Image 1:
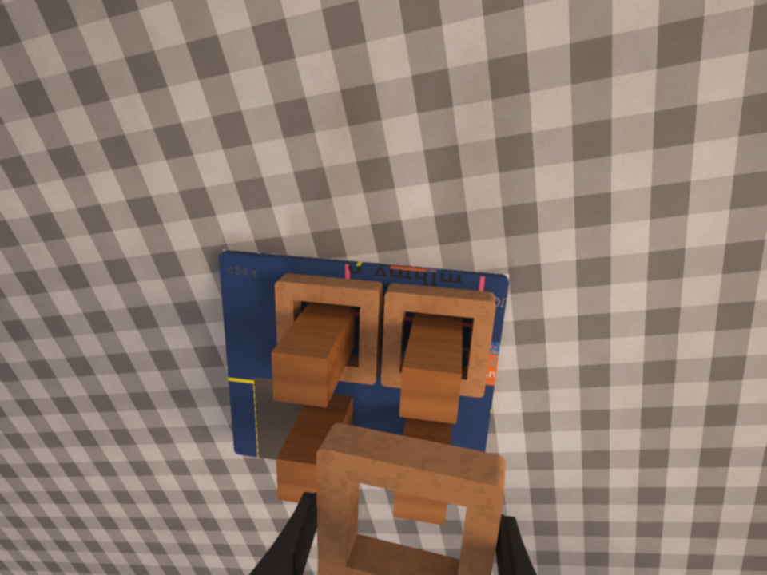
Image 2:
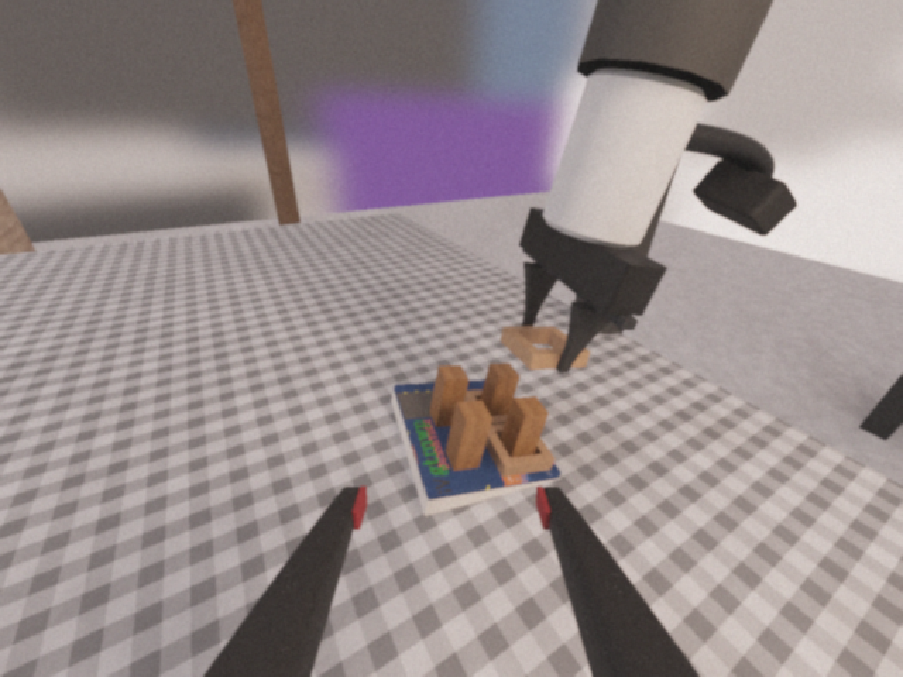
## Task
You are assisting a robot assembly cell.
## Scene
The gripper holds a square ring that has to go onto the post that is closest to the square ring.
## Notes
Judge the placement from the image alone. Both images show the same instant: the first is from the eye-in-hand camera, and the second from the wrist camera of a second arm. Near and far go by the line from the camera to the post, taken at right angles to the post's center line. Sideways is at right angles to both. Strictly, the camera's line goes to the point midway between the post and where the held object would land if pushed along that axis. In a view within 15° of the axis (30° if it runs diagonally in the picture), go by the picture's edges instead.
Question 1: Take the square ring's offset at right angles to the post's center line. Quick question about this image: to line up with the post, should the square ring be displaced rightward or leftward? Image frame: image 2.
It should be displaced rightward.
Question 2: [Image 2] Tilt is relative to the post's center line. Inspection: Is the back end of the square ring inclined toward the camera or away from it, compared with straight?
The back end is inclined 4° away from the camera.
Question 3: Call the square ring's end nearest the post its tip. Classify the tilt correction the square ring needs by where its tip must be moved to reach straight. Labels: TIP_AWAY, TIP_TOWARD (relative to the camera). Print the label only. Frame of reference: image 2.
TIP_AWAY
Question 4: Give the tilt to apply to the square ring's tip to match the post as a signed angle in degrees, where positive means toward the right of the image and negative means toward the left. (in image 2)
-4°
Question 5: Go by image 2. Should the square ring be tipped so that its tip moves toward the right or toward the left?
Its tip should move toward the left.
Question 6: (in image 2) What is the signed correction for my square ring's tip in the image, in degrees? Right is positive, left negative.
-4°
